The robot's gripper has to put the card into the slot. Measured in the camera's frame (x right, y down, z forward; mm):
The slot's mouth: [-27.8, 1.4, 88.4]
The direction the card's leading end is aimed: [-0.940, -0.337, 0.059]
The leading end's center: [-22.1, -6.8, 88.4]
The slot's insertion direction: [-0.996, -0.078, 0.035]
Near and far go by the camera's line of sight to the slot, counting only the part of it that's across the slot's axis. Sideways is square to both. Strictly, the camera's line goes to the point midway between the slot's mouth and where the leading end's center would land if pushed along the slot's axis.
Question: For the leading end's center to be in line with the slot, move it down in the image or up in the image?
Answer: Down
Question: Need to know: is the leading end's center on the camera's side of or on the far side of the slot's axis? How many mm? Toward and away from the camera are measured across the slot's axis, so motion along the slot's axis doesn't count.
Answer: Far side, 0.2 mm
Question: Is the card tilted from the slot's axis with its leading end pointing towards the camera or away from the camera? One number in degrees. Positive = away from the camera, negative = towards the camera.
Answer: 2
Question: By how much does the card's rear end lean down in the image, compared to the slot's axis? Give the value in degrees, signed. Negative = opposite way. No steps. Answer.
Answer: 15
